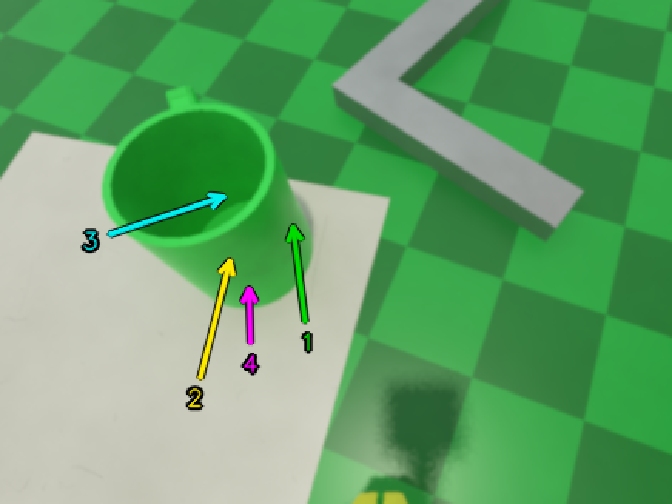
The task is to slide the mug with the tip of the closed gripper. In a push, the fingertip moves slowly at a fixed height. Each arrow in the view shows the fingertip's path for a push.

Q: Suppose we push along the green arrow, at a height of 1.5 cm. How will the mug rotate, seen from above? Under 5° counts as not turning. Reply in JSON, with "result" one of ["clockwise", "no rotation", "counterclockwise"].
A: {"result": "counterclockwise"}
